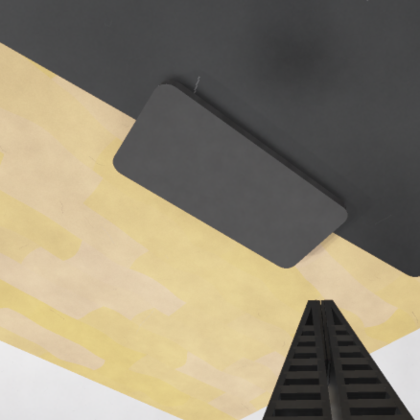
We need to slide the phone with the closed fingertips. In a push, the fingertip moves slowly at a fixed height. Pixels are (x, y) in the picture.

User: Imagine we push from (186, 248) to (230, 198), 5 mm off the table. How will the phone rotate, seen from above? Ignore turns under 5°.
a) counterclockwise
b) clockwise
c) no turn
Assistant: c
